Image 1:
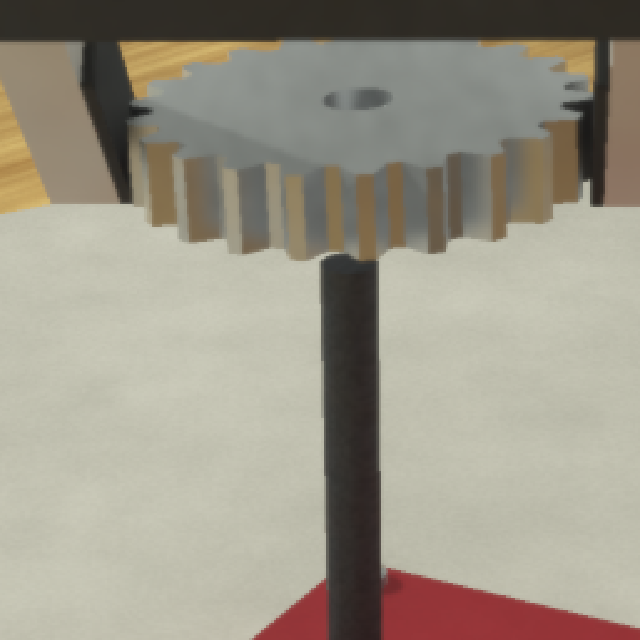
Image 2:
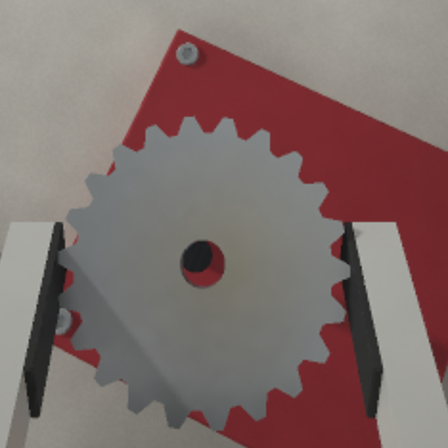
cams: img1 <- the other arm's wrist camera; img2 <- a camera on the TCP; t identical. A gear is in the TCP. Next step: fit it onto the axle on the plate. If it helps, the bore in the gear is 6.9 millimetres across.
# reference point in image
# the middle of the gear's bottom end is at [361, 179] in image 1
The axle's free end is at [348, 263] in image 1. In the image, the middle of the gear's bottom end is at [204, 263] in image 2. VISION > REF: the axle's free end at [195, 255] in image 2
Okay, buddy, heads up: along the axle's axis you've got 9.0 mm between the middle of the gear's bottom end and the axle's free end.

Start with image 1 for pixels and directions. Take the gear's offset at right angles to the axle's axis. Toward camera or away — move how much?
1.2 mm away from the camera.

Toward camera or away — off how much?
1.2 mm toward the camera.

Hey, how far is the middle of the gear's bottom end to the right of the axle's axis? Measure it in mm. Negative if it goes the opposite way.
1.4

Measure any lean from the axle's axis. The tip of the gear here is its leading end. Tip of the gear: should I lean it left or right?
Left.

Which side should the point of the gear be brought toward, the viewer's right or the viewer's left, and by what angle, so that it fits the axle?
The viewer's left, 2°
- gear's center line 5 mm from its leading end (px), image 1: [359, 130]
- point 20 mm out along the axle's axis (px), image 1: [345, 65]
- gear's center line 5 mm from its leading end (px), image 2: [203, 263]
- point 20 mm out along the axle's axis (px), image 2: [194, 257]
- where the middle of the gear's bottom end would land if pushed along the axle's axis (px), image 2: [204, 261]
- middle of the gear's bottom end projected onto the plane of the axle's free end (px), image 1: [362, 267]
